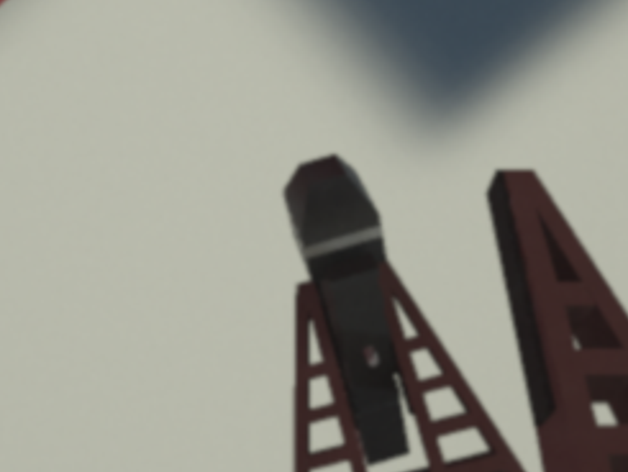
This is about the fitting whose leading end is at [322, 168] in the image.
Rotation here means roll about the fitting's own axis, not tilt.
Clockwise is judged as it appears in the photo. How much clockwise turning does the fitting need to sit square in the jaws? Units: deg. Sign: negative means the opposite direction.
5
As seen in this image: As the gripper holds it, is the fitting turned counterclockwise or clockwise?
counterclockwise
